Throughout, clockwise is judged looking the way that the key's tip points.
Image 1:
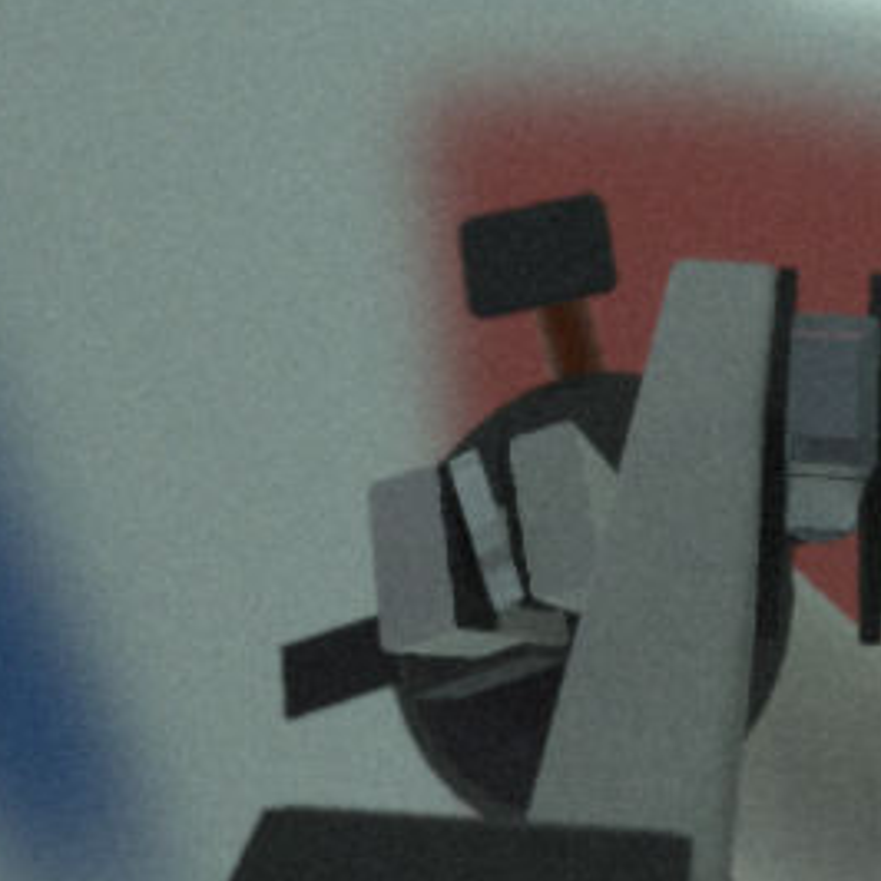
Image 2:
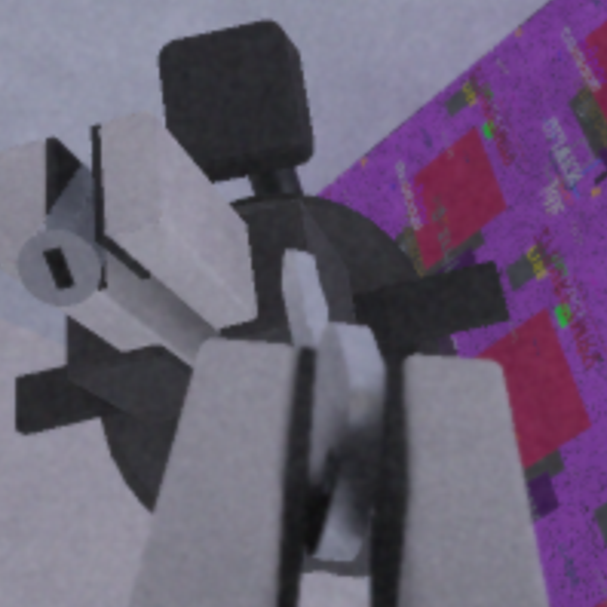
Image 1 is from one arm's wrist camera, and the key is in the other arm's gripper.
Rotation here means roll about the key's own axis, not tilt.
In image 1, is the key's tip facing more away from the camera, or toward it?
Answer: Toward
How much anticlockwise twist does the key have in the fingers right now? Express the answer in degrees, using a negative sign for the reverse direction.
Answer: -9
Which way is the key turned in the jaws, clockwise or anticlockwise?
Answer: Clockwise
